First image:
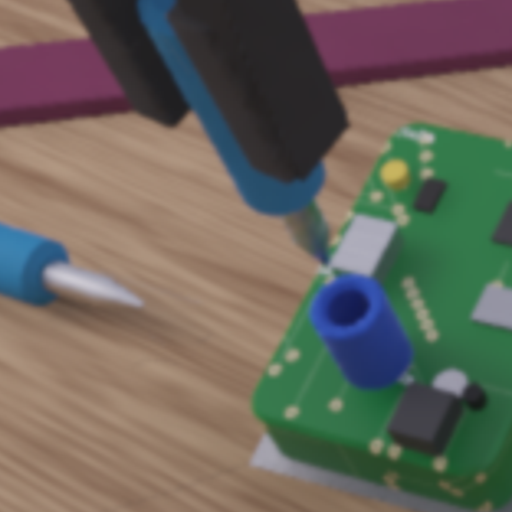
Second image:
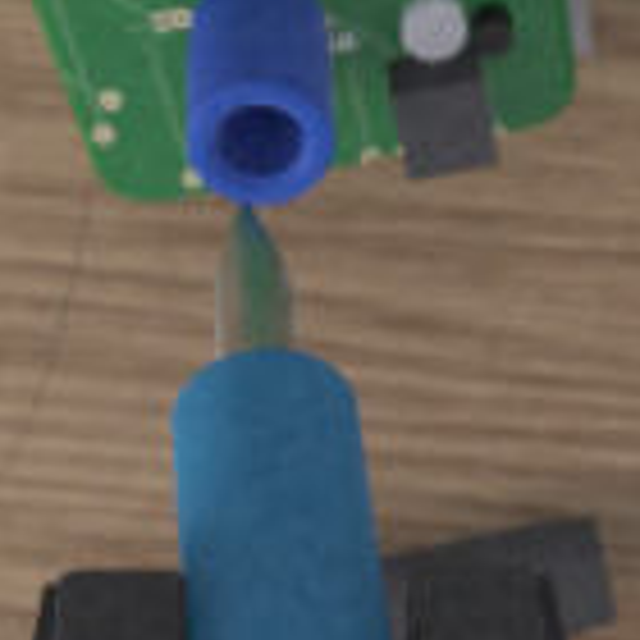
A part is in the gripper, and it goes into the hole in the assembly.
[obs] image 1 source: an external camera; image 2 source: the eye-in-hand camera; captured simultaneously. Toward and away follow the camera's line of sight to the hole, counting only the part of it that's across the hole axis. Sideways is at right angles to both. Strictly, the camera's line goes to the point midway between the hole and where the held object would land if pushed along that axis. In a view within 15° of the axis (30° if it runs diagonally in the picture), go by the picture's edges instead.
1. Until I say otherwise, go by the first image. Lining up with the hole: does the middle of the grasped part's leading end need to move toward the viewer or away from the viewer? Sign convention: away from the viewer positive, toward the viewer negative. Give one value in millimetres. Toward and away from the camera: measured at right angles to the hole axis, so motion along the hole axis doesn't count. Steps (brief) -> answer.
The first image: tip at (326, 264), hole at (346, 304)
The second image: tip at (243, 205), hole at (260, 148)
Let g be the gap along the axis, d the offset away from the first image's camera, and s the offset to the right in the first image
s ≈ 0.4 mm
In the first image it looks 6.9 mm out along the axis: 0.62 g + 0.79 d = 6.9
In the second image it looks 4.3 mm out along the axis: 0.59 g - 0.38 d - 0.72 s = 4.3
Solving: g = 8.9 mm, d = 1.7 mm
So: -1.7
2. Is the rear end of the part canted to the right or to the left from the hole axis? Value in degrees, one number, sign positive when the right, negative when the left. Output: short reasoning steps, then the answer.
Tip at (326, 264)
10 mm back along its center line: (308, 229)
If it were straight, that would be at (306, 227)
The difference has a component of 1.2 px to the right
At about 6.7 px/mm, that's 1.2 / 6.7 = 0.2 mm
Its rear end leans asin(0.2 / 10) = 1° that way, so its tip points to the left
So: 1
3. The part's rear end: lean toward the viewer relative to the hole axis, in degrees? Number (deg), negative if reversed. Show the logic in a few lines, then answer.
Tip at (326, 264)
10 mm back along its center line: (308, 229)
If it were straight, that would be at (306, 227)
The difference has a component of 2.9 px toward the viewer
At about 5.13 px/mm, that's 2.9 / 5.13 = 0.6 mm
Its rear end leans asin(0.6 / 10) = 3° that way, so its tip points away from the viewer
So: 3
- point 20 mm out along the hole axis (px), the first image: (306, 232)
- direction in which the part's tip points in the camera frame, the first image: [0.16, 0.47, 0.87]
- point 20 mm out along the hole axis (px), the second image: (264, 310)
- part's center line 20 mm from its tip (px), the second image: (261, 382)
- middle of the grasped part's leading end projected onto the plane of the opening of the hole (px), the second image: (243, 136)
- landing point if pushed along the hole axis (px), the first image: (344, 295)
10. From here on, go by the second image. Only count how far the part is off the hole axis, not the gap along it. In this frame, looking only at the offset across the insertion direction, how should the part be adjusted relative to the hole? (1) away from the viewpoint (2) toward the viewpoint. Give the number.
1
